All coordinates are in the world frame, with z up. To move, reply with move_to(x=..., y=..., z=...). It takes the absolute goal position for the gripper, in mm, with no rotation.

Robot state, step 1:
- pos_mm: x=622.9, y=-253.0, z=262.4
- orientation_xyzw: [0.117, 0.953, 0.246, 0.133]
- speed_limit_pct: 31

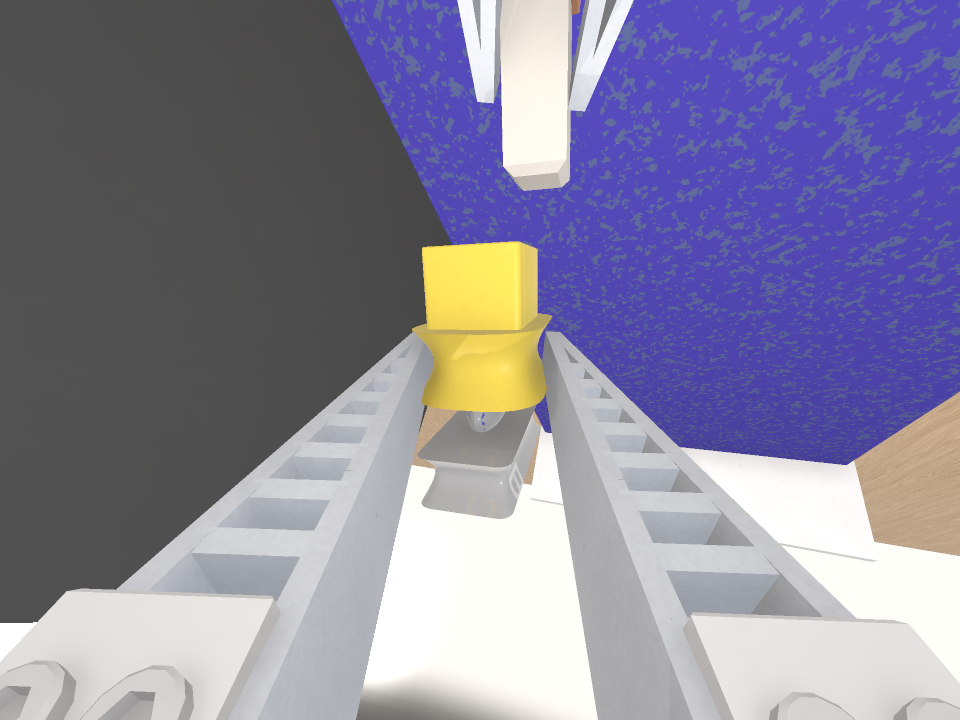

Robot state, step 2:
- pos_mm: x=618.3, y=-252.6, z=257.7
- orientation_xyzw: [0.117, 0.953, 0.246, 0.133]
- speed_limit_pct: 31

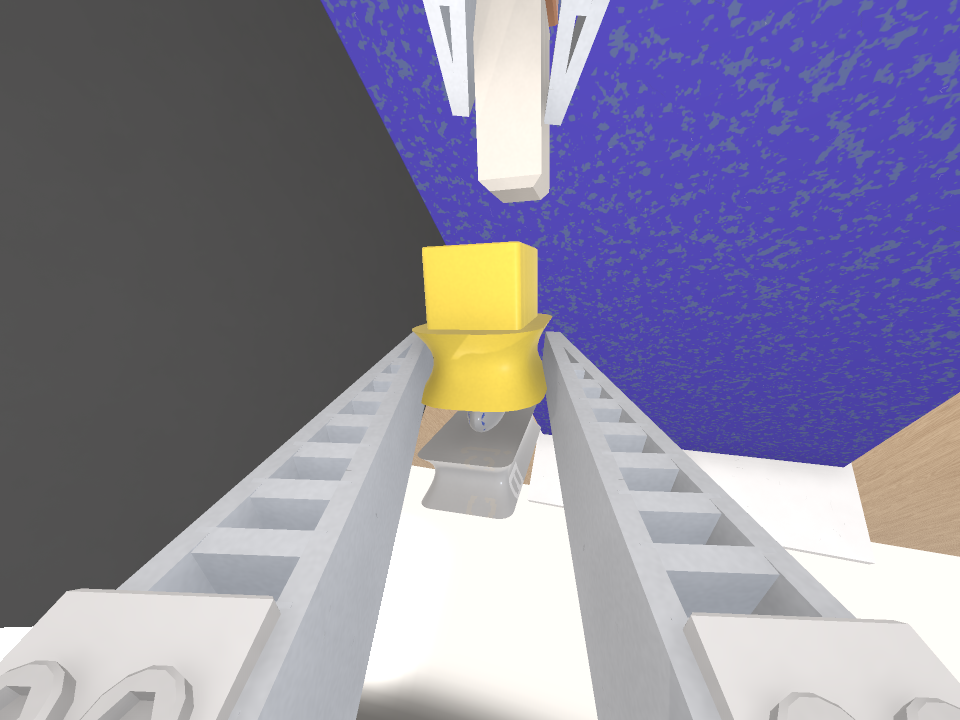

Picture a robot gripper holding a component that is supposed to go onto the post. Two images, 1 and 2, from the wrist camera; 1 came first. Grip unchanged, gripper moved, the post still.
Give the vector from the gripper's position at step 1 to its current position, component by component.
x=-4.6, y=0.4, z=-4.7

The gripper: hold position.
move_to(x=618.3, y=-252.6, z=257.7)

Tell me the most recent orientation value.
[0.117, 0.953, 0.246, 0.133]
